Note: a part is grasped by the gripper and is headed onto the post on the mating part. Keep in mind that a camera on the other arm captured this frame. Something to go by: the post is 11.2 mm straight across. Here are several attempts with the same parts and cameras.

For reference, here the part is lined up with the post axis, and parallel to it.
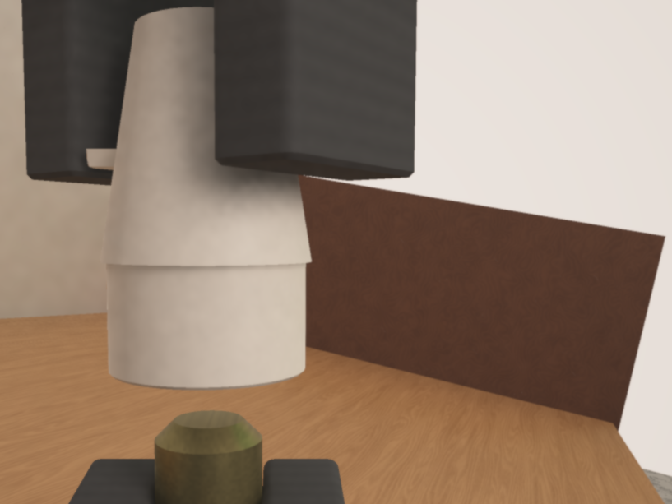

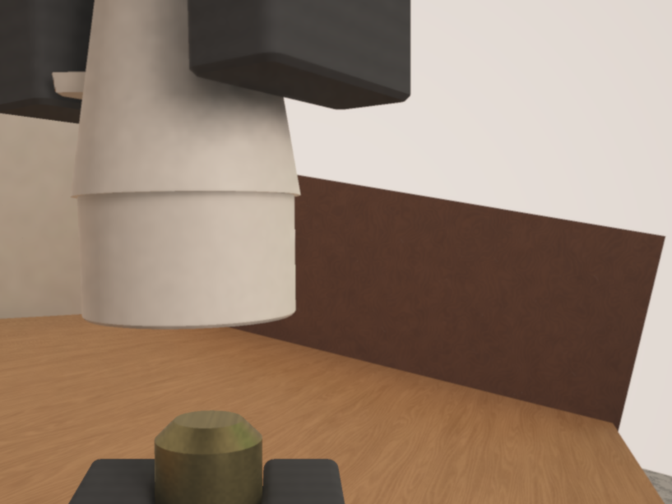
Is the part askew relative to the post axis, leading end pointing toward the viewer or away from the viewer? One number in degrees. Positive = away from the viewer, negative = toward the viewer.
1
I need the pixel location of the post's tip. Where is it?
(208, 418)
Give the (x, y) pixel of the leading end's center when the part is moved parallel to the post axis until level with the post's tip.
(192, 431)

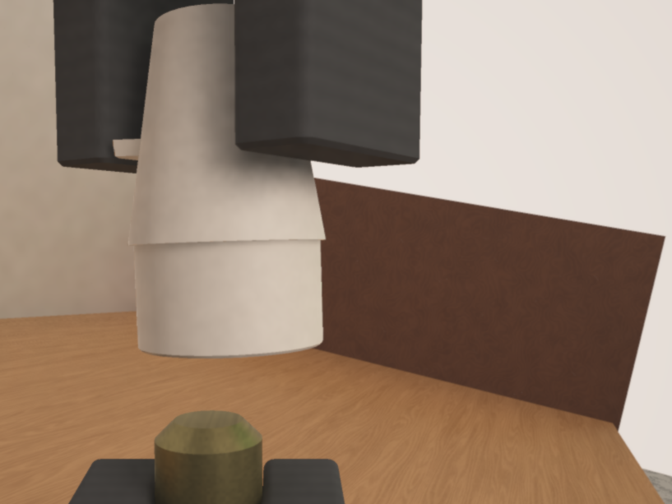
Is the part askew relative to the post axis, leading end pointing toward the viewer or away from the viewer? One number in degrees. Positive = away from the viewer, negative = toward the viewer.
-1
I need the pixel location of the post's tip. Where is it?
(208, 418)
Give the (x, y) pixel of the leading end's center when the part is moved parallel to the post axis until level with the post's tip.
(231, 408)

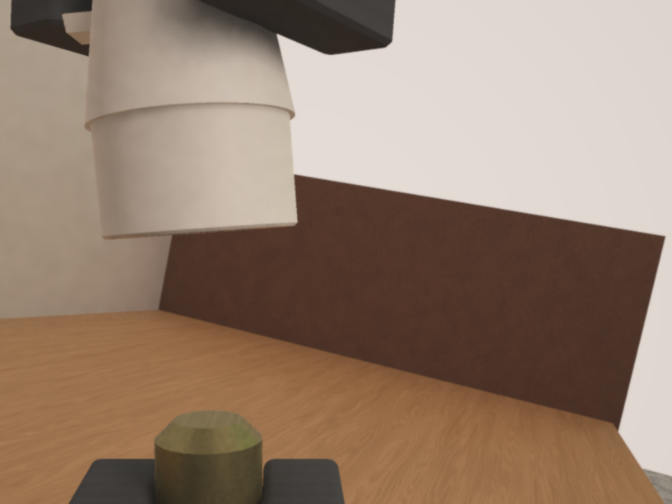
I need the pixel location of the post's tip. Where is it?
(208, 418)
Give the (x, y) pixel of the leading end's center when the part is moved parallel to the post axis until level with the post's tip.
(202, 415)

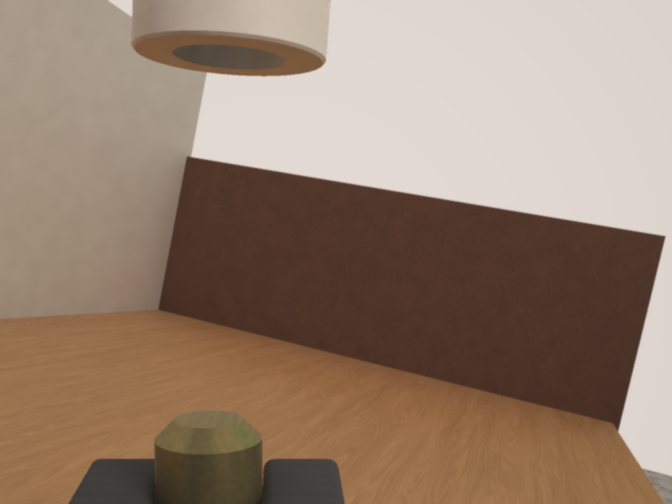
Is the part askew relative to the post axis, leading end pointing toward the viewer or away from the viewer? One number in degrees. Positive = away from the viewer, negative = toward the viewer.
3
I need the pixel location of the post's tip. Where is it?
(208, 418)
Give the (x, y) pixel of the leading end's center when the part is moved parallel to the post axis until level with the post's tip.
(231, 411)
